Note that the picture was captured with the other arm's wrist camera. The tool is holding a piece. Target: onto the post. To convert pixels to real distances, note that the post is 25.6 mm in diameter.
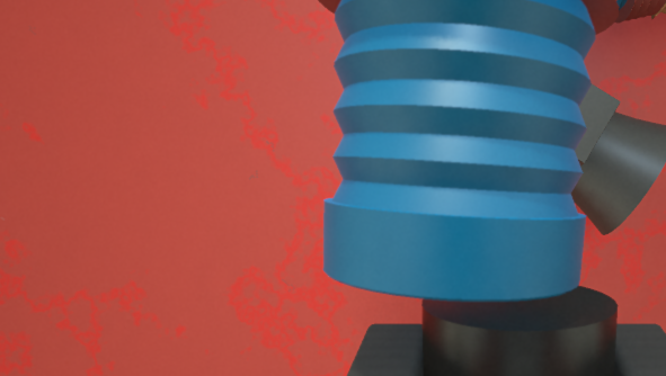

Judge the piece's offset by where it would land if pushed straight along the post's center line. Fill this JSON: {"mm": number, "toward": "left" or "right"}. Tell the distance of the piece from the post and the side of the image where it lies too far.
{"mm": 8, "toward": "left"}
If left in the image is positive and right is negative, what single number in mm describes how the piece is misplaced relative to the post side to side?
+8 mm
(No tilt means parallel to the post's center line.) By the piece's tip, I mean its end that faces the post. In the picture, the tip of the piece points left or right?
left
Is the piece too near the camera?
Yes
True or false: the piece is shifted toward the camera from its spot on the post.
True
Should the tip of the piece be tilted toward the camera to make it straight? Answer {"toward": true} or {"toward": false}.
{"toward": false}
